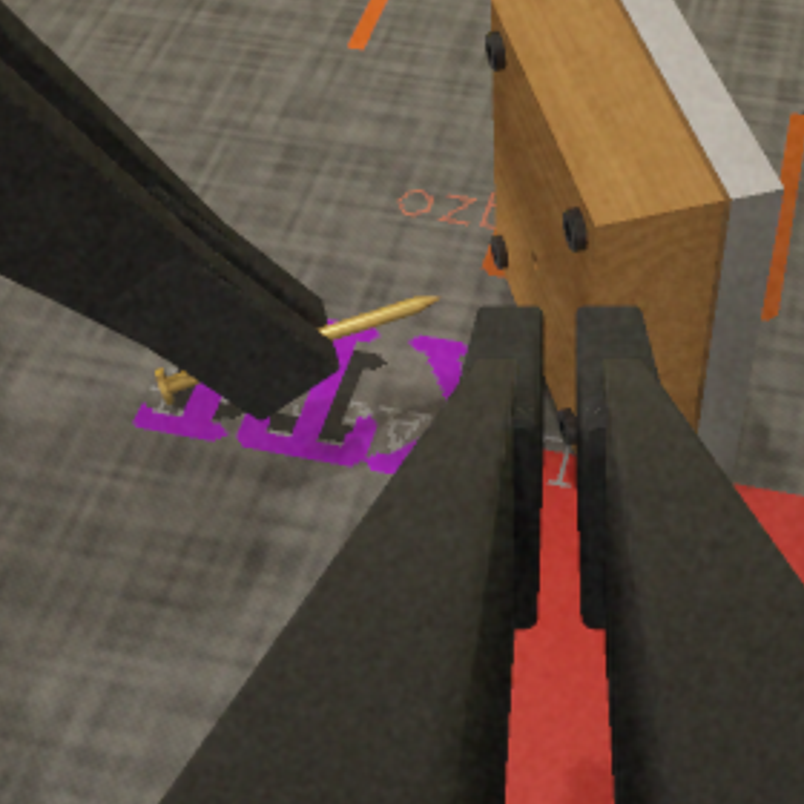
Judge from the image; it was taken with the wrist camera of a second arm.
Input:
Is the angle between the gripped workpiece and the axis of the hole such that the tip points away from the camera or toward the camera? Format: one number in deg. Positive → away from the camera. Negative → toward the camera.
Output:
-3

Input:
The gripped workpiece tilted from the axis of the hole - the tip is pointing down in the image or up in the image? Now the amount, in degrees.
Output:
Up, 6 degrees

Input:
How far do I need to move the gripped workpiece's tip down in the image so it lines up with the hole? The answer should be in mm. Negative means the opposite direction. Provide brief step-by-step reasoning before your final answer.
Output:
Tip at [440, 297], hole at [534, 261]
Gap along the axis ≈ 15.3 mm
Pushed straight in, it lands at [535, 277]
Its miss has a component of 16.1 px down in the image
Scale that way ≈ 6.48 px/mm
Offset = 16.1 / 6.48 = 2.5 mm
So: -2.5

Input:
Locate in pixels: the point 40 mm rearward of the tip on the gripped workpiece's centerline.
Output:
[185, 379]
